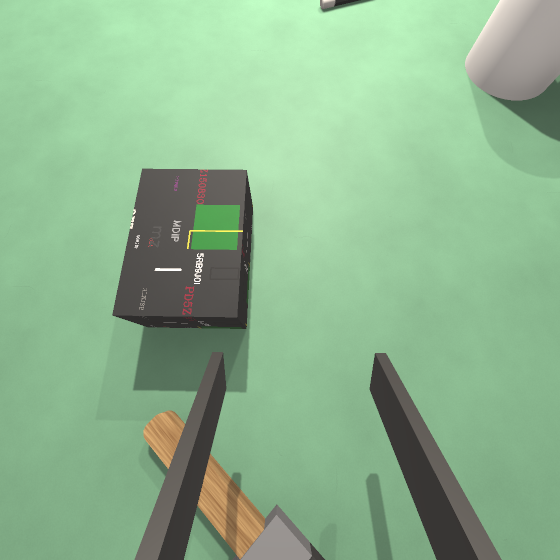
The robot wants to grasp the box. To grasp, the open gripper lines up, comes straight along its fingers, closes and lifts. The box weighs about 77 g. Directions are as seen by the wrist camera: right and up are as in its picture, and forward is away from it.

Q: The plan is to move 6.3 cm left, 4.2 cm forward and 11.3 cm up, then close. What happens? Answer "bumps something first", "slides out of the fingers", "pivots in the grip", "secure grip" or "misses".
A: misses

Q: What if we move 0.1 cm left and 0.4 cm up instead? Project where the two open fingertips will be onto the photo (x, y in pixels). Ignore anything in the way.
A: (222, 362) and (368, 362)

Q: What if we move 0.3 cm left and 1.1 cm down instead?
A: (217, 392) and (364, 393)
